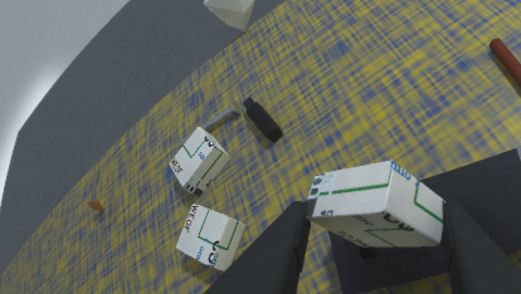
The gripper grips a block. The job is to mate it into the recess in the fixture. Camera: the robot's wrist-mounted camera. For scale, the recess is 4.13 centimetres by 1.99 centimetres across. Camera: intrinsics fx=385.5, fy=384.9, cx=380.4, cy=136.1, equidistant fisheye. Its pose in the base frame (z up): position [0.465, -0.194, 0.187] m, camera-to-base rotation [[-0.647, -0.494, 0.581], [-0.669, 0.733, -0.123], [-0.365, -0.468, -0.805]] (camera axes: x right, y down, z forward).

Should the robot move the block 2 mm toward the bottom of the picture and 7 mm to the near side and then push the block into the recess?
Not yet. That move goes the wrong way. Swing the block's back end 17° toward the bottom of the picture and 24° to the near side, pivoting on its leading end. Twist it 17° counterclockwise, as seen from its back end. Shift the block 2 mm toward the bottom of the picture and 7 mm to the far side. Then guide it straight in.
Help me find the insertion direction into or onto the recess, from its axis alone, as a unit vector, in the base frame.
[0.21, -0.14, -0.97]
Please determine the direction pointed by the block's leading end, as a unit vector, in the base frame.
[-0.29, -0.12, -0.95]
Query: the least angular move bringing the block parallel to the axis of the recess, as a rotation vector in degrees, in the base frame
[-1, -29, 4]
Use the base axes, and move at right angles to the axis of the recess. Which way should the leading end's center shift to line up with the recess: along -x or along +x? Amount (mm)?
+x, 4 mm
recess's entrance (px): (396, 229)
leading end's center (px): (401, 225)
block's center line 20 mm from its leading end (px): (370, 206)
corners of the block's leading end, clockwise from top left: (369, 207), (447, 199), (440, 246), (360, 247)
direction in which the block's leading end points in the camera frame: [0.62, 0.50, 0.61]
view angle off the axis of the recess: 16°
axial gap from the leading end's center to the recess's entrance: 17 mm
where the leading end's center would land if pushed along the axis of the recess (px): (411, 226)
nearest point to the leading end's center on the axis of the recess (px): (385, 228)
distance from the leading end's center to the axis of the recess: 7 mm
